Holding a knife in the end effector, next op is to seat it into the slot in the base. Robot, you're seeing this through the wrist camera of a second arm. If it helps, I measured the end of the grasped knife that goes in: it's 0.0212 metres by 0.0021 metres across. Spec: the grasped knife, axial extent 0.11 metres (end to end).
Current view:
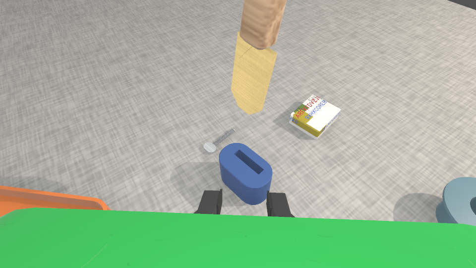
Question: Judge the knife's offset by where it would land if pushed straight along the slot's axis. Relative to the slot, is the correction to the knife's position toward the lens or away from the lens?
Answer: Away from the lens
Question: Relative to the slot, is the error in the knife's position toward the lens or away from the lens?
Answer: Toward the lens
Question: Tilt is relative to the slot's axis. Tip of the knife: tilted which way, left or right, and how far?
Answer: 7° to the left
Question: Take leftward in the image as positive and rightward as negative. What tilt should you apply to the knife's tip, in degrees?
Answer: -7°
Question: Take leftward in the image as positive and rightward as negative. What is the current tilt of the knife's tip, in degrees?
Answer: 7°
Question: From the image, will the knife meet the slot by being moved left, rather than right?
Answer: No
